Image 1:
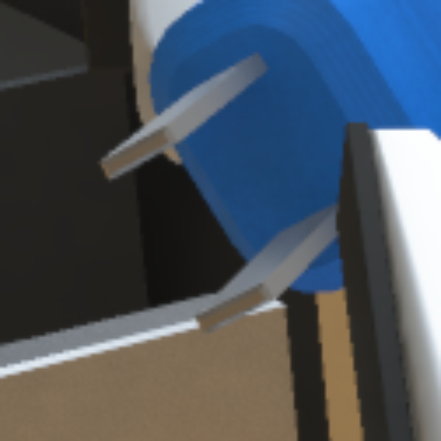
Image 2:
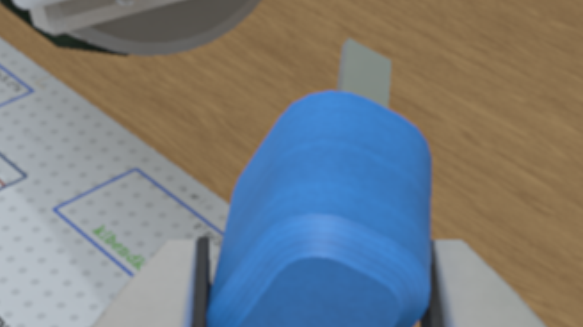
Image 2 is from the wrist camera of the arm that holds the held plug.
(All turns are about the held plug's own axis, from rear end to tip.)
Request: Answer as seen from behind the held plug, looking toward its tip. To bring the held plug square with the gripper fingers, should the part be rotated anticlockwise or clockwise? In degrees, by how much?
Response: anticlockwise, 28.3°

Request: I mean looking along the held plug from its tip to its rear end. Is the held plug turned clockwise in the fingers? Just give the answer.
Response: no

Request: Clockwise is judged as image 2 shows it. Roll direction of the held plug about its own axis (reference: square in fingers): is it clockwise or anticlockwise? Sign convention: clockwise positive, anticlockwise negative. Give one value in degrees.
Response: 28.3
